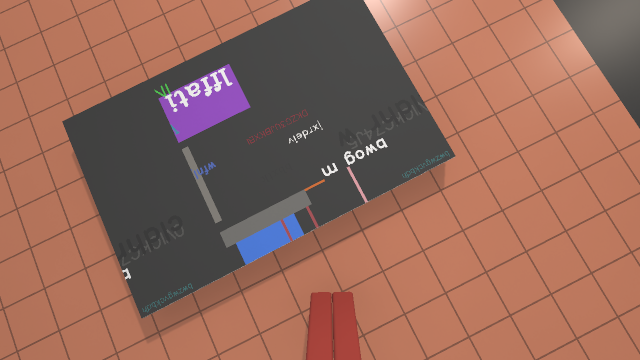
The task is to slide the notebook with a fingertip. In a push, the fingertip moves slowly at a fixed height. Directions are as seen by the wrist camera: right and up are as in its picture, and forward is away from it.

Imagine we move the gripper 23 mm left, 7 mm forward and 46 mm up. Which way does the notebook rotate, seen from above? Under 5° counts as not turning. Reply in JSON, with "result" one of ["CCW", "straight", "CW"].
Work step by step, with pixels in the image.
The push goes from [332, 307] to [276, 189].
In the image, it goes mostly up.
The center of mass is at [256, 141].
The push's line passes through the center of mass.
Pushing up, through the center of mass, slides it with almost no turn.
Answer: {"result": "straight"}
